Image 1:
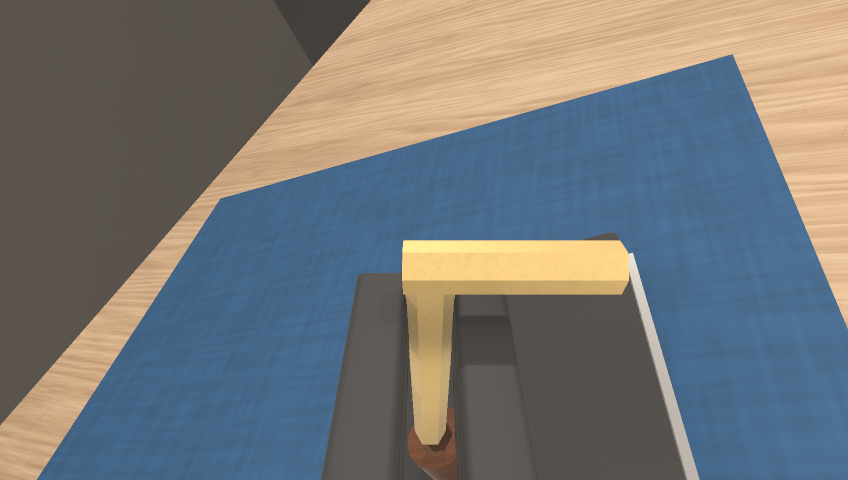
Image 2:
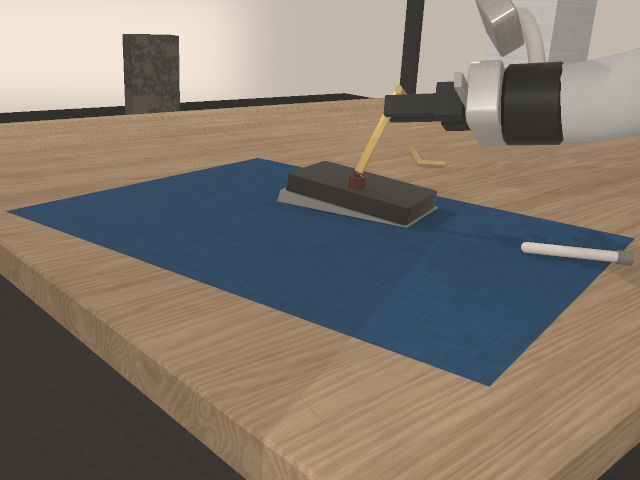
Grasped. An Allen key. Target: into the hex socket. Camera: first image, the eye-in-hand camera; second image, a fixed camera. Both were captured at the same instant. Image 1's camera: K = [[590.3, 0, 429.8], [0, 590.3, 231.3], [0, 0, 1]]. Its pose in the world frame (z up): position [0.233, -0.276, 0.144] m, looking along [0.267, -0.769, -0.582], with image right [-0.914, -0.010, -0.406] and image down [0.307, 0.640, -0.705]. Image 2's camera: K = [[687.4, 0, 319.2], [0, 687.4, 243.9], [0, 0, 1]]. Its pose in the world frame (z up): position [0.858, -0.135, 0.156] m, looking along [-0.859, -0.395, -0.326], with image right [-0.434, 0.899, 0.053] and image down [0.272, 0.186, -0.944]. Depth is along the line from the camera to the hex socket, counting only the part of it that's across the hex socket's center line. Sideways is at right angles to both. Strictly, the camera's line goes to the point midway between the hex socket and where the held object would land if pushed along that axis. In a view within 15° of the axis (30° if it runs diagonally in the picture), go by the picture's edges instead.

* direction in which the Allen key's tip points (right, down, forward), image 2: [-0.45, 0.89, 0.05]
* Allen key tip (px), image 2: (358, 172)
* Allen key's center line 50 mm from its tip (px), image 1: (430, 353)
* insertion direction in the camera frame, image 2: [-0.13, 0.92, 0.36]
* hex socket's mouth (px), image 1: (436, 436)

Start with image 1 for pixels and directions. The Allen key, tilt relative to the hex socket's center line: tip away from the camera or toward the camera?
away

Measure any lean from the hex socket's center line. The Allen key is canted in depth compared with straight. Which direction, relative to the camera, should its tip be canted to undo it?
Toward the camera
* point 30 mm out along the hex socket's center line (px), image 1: (384, 383)
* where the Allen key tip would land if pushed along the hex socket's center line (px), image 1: (435, 437)

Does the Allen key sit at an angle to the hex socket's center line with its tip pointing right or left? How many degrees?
left, 11.8°
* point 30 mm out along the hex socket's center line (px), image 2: (363, 143)
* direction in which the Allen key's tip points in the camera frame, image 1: [0.00, 0.58, 0.82]
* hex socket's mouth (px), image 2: (358, 176)
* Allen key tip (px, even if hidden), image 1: (430, 431)
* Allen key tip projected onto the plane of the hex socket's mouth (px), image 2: (357, 176)

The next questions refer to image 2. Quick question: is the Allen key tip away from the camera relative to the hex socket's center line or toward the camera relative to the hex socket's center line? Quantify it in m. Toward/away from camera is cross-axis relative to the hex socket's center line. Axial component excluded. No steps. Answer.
0.000 m
